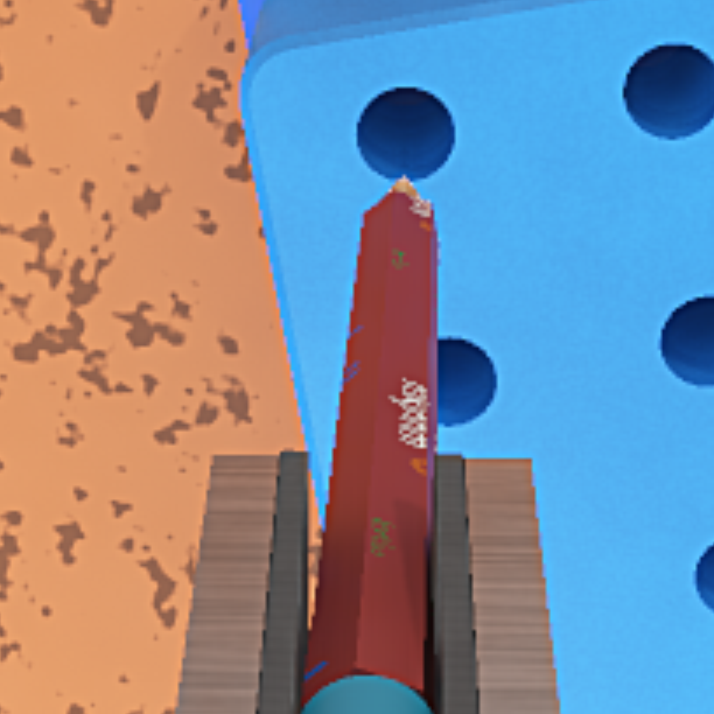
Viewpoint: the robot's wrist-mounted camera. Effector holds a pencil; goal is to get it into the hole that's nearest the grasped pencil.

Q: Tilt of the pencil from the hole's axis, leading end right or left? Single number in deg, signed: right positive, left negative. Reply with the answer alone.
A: 1
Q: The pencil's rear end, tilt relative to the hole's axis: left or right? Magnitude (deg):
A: 1° left
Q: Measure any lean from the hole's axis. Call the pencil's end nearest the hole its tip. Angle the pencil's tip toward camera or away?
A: toward
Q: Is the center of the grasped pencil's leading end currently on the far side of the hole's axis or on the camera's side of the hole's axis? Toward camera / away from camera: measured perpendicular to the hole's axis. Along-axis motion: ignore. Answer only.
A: far side
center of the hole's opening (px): (405, 134)
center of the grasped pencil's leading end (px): (403, 180)
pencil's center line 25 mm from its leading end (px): (399, 249)
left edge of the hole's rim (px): (356, 135)
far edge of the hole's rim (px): (406, 182)
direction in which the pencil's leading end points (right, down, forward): [0.03, -0.22, 0.97]
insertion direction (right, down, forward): [0.01, -0.26, 0.97]
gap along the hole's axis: 15.4 mm
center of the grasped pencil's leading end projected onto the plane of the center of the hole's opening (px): (403, 140)
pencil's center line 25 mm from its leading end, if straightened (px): (404, 258)
